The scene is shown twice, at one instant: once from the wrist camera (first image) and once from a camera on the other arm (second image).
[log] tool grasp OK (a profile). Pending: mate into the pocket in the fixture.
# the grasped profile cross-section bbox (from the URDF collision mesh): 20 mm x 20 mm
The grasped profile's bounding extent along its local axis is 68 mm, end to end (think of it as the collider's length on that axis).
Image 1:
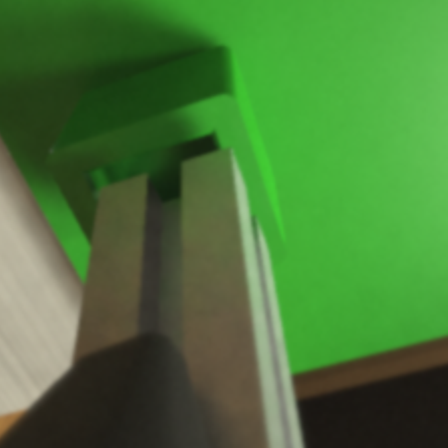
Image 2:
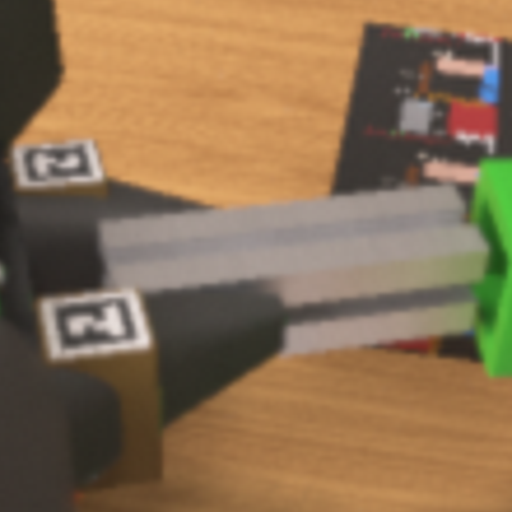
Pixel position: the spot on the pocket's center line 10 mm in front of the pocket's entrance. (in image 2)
[436, 271]

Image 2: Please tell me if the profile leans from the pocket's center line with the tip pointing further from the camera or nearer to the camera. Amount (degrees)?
6° further

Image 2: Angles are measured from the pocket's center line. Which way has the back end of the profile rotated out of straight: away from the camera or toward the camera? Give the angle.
Toward the camera, 6°

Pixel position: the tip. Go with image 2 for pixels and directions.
[461, 257]

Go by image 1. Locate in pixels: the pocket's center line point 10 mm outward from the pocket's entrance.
[168, 243]

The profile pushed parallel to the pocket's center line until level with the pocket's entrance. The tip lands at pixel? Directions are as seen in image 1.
[189, 204]

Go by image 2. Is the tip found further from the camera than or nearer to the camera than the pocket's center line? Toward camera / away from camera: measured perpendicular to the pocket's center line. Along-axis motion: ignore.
Nearer

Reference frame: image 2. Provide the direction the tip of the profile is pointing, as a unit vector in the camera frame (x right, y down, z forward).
[0.97, -0.14, 0.21]

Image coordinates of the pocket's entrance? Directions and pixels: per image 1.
[172, 211]

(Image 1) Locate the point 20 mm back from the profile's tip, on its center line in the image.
[190, 312]

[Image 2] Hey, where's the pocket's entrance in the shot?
[486, 269]

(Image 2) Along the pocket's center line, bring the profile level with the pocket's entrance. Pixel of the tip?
[488, 256]

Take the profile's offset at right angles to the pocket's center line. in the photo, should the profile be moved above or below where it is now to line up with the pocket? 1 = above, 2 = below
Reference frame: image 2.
2

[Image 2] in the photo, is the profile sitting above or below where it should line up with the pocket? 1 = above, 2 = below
1

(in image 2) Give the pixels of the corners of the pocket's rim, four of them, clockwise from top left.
[483, 195], [508, 263], [489, 343], [467, 275]

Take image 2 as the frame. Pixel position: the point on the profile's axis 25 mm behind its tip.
[336, 272]

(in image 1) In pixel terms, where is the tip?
[188, 220]

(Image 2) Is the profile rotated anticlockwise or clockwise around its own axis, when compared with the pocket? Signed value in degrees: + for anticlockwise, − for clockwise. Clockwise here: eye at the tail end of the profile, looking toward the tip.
0

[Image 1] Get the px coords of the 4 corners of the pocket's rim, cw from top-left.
[88, 174], [211, 134], [251, 244], [139, 276]

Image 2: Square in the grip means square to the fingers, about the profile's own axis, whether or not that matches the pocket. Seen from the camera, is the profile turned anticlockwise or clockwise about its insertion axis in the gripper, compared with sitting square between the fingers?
Clockwise

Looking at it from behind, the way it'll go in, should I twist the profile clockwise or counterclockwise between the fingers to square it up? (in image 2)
counterclockwise

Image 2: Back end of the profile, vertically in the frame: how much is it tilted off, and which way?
5°, down

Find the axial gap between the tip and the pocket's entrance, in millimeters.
5
